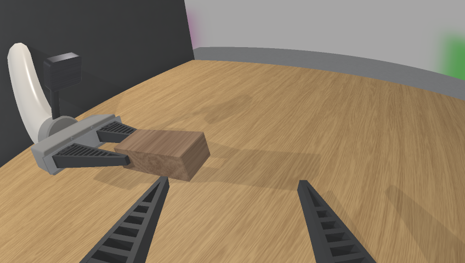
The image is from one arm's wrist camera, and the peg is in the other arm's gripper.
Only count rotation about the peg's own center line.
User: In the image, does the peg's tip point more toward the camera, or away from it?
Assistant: Toward
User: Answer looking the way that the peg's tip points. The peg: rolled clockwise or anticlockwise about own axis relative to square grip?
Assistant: Clockwise
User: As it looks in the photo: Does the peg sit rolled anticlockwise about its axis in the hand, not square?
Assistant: Yes
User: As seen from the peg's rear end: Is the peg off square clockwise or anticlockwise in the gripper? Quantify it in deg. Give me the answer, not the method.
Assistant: Clockwise, 7°
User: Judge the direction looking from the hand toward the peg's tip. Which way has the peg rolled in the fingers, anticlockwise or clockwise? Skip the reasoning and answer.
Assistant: Clockwise
